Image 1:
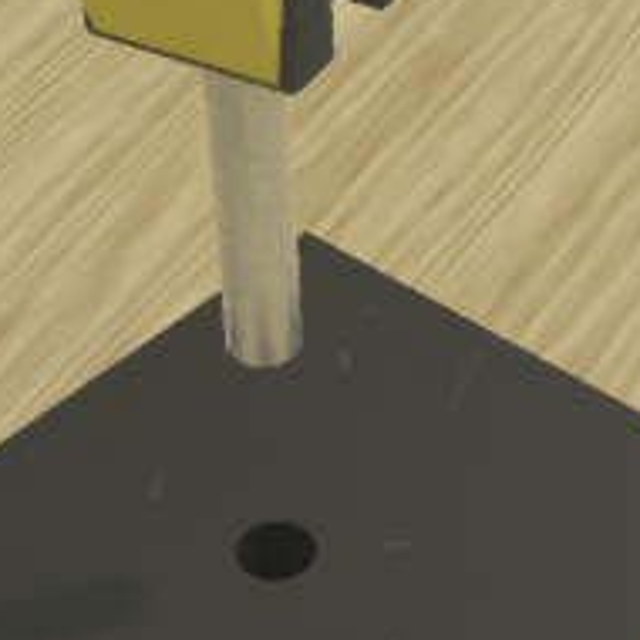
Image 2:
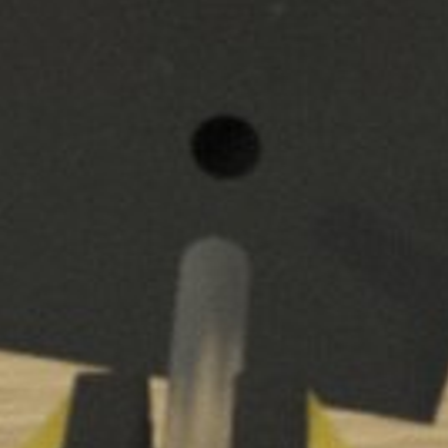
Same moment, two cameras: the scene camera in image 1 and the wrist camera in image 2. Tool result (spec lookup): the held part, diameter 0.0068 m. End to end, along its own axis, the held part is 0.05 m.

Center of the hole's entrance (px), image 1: (275, 550)
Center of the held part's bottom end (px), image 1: (264, 341)
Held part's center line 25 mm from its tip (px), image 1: (246, 106)
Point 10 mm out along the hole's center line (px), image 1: (269, 477)
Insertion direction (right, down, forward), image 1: [0.04, 0.71, 0.71]
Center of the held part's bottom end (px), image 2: (215, 267)
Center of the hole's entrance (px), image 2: (225, 147)
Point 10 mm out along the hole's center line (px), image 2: (222, 190)
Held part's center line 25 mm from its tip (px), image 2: (202, 410)
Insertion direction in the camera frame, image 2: [0.00, -0.63, 0.78]
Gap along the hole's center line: 27.1 mm
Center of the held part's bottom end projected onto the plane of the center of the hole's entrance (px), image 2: (225, 142)
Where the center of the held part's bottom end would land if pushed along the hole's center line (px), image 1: (281, 552)
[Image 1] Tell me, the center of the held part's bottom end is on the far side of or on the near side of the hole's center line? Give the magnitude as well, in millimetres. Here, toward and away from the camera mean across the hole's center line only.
Near side, 0.3 mm
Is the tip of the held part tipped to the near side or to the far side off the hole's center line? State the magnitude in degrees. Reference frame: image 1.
0°
